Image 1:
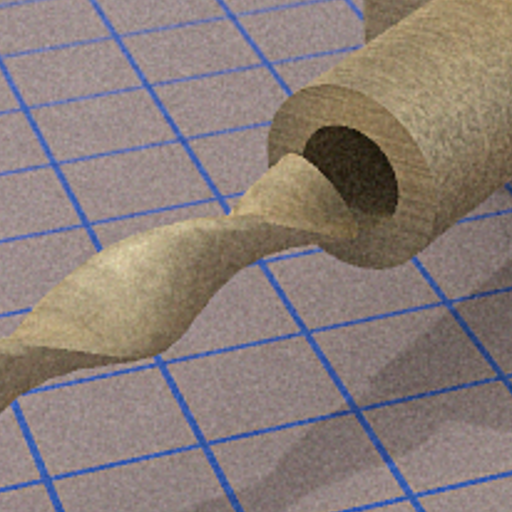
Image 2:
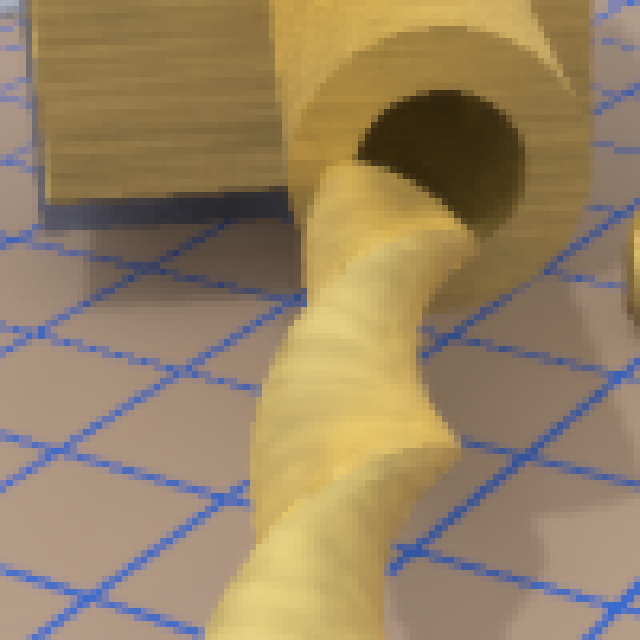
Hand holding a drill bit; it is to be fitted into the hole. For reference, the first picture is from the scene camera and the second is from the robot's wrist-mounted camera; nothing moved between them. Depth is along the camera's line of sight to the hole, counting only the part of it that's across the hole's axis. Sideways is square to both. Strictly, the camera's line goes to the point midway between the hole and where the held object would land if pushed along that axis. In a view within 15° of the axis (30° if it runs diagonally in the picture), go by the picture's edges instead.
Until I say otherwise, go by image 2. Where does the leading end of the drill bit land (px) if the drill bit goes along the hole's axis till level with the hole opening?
(396, 210)
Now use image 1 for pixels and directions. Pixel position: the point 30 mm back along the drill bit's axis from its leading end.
(91, 324)
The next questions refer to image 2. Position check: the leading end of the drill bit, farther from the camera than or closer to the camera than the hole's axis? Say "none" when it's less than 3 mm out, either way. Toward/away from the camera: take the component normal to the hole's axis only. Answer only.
none
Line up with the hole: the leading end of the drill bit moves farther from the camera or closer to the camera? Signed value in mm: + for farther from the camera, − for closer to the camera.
-1.8
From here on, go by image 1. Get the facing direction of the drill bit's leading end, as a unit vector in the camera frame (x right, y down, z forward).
[0.68, -0.36, 0.64]
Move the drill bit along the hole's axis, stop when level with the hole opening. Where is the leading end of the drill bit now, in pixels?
(325, 192)
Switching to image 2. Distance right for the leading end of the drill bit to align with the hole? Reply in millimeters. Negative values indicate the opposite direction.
3.4
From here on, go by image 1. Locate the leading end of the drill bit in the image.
(320, 196)
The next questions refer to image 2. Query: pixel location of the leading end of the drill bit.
(397, 215)
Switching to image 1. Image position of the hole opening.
(349, 177)
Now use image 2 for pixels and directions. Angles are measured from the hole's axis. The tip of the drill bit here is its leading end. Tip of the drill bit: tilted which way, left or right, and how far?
8° to the right
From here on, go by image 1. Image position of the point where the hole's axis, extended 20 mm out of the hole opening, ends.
(225, 269)
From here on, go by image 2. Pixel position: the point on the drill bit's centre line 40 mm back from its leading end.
(342, 525)
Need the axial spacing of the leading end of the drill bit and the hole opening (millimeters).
0.8 mm
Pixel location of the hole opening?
(440, 172)
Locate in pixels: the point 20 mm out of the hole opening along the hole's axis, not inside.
(475, 295)
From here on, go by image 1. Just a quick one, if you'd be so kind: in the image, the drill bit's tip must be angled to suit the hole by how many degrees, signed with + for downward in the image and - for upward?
-6°
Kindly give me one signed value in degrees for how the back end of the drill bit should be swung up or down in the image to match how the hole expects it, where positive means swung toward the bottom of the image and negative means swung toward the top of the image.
+6°
